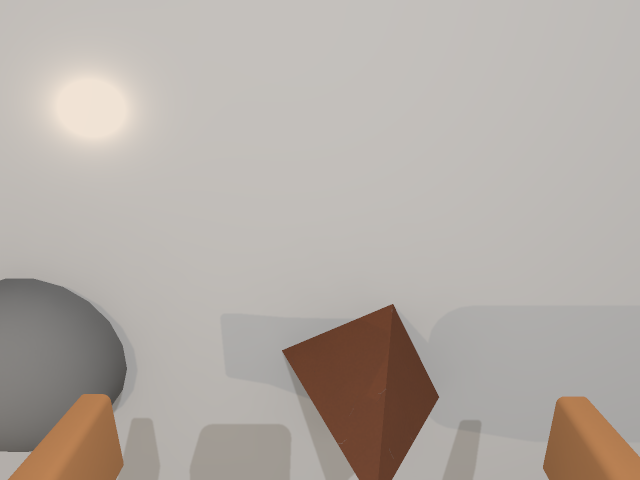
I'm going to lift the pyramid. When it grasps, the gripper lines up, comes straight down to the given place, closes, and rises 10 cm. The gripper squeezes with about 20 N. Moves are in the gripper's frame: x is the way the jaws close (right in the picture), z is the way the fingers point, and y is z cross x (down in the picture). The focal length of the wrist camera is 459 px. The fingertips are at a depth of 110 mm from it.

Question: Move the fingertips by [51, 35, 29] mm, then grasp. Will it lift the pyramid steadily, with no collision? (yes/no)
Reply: no

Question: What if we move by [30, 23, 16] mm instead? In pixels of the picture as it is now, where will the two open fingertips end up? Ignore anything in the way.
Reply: [254, 454] and [615, 457]

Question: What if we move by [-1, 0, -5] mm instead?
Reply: [104, 449] and [555, 452]

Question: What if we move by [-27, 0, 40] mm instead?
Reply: [88, 341] and [407, 342]
